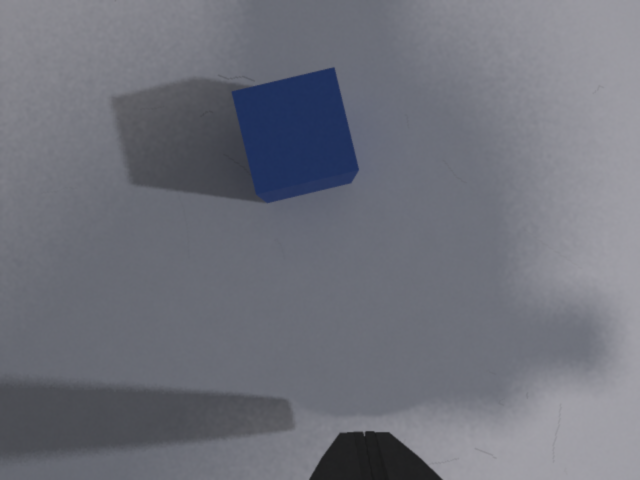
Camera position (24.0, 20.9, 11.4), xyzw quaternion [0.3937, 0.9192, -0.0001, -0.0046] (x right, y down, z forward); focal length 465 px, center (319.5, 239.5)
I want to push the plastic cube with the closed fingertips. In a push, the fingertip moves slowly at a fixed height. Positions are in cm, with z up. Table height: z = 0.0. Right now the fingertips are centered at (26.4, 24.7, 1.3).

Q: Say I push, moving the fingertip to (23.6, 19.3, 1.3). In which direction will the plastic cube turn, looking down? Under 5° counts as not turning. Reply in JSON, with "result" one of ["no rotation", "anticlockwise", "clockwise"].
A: {"result": "clockwise"}
